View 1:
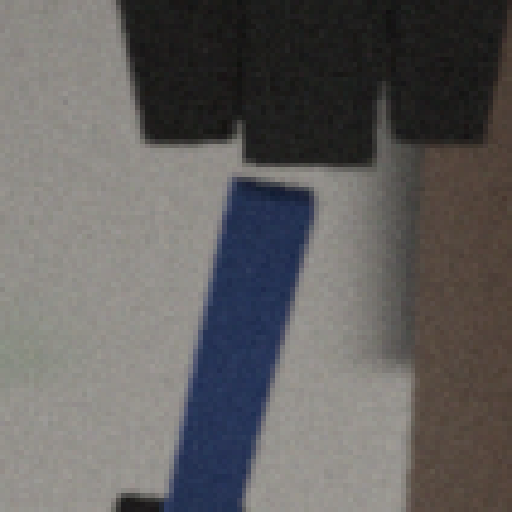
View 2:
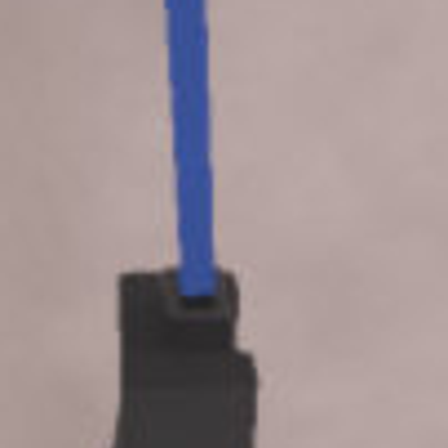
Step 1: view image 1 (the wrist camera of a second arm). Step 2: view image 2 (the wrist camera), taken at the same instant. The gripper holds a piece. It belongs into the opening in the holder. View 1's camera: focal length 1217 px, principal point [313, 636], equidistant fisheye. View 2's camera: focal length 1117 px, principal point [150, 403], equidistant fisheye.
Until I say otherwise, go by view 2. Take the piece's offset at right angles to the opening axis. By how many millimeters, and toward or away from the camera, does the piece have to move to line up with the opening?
2.9 mm away from the camera.
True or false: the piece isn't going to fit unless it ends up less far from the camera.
False
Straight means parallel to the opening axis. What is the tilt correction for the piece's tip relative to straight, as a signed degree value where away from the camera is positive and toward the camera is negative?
-11°
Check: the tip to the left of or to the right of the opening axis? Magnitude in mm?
0.1 mm right
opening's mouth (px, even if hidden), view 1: [307, 150]
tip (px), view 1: [274, 187]
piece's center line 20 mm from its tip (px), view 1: [235, 359]
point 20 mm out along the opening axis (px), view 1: [299, 323]
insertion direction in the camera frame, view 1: [0.04, -0.65, -0.76]
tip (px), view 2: [198, 274]
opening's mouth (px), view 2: [196, 289]
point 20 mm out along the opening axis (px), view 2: [201, 146]
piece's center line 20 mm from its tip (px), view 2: [192, 141]
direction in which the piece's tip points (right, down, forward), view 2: [0.06, 0.66, 0.75]
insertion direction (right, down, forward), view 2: [-0.01, 0.79, 0.61]
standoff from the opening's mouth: 4.0 mm
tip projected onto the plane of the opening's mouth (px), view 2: [197, 302]
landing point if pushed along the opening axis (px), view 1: [275, 150]
